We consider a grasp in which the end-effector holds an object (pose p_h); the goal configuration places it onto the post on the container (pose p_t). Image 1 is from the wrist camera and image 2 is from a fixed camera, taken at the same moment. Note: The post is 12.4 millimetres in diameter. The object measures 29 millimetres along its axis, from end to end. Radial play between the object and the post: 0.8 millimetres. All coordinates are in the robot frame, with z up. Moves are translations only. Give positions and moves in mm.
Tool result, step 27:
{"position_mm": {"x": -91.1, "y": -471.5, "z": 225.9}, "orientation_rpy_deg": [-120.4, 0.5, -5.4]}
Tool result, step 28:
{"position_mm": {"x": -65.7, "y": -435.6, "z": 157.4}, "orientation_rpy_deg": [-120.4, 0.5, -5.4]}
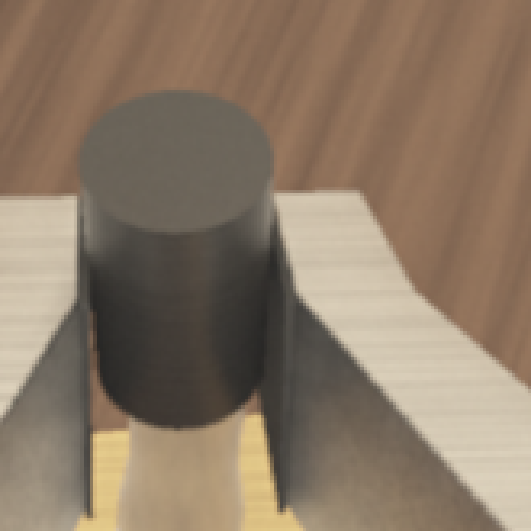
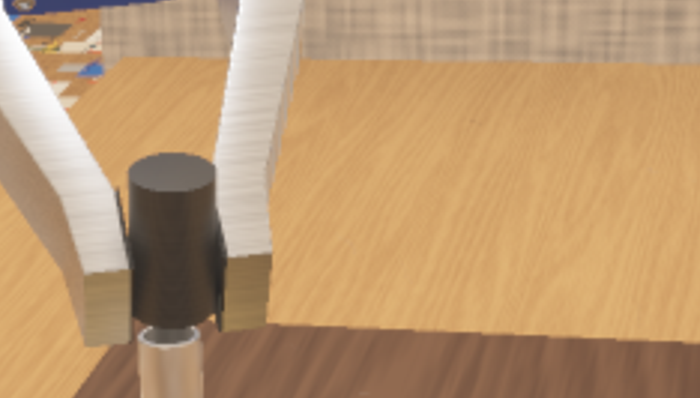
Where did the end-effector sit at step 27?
{"x": -91.1, "y": -471.5, "z": 225.9}
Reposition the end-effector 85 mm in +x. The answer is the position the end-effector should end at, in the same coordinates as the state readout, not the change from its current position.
{"x": 19.3, "y": -435.6, "z": 157.4}
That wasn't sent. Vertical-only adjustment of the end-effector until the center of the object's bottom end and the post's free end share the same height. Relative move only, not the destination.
{"x": 0.0, "y": 0.0, "z": -4.8}
